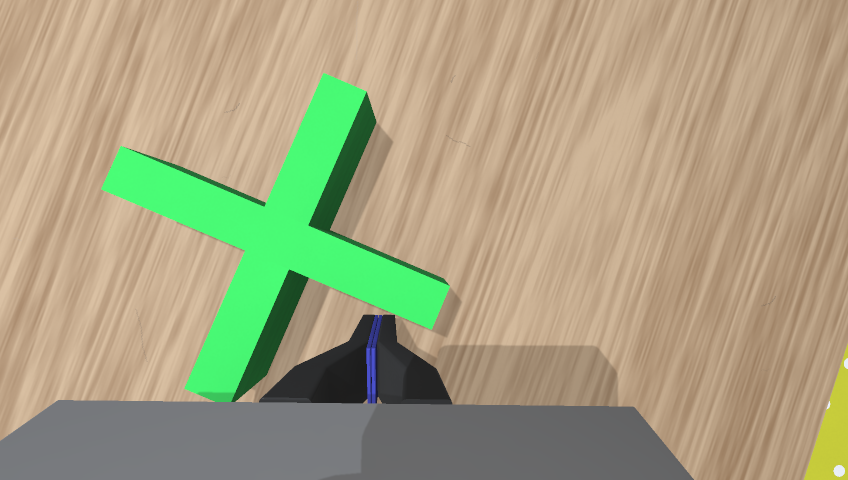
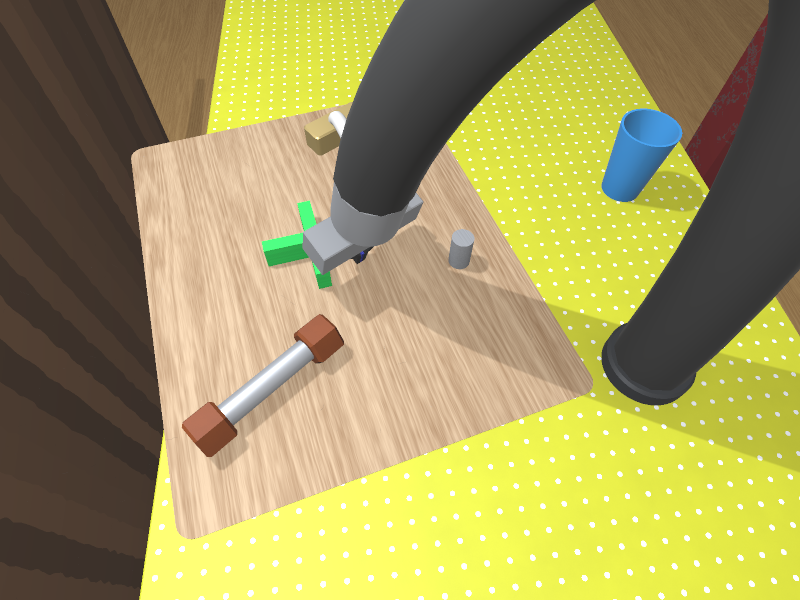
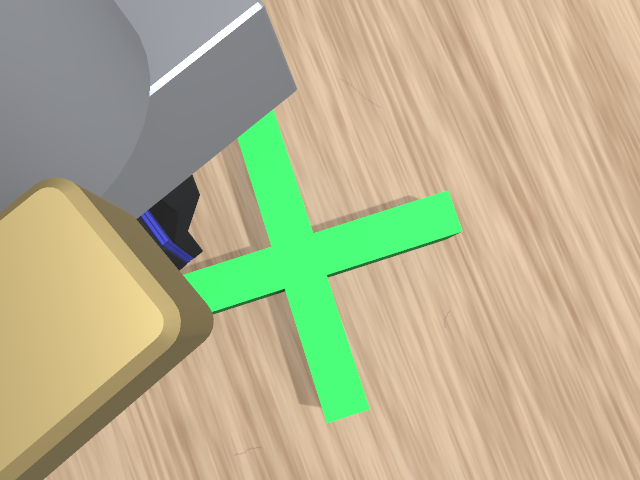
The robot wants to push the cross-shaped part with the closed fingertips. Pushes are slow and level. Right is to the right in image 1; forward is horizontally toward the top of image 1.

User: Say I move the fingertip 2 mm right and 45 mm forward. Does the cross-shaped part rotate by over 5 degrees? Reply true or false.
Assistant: true
